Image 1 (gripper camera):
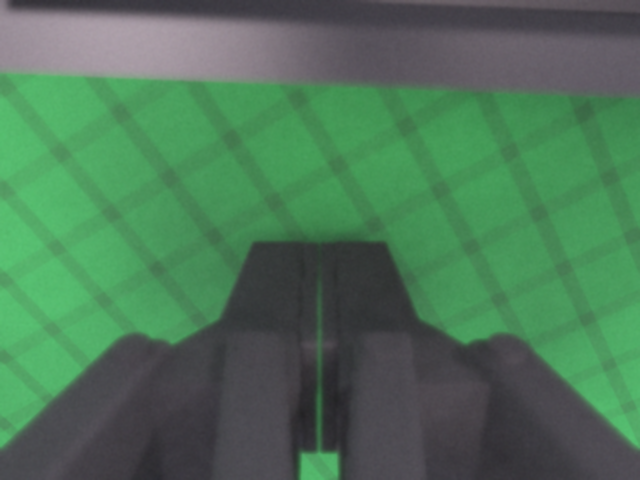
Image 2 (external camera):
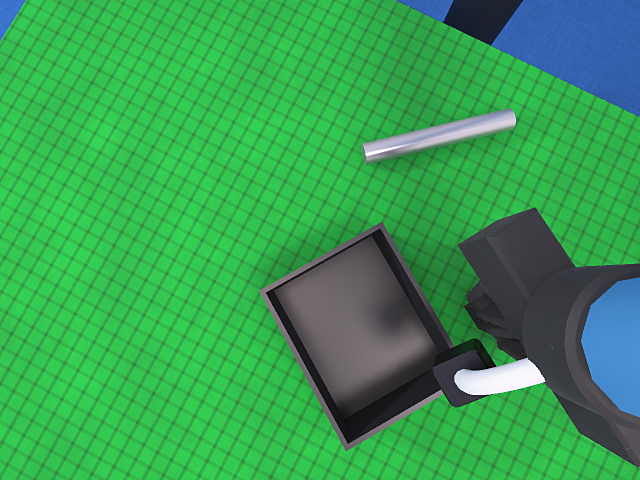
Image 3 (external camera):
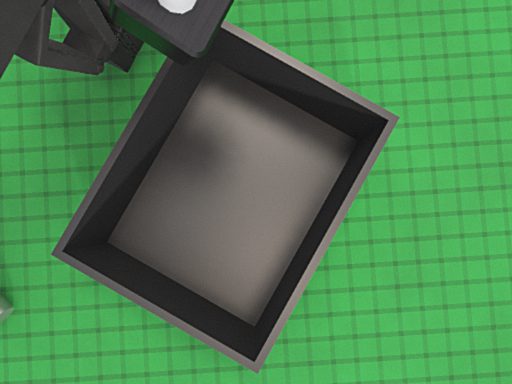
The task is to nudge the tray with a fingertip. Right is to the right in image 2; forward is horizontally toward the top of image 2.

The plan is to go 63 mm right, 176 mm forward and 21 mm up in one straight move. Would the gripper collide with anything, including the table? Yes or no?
No
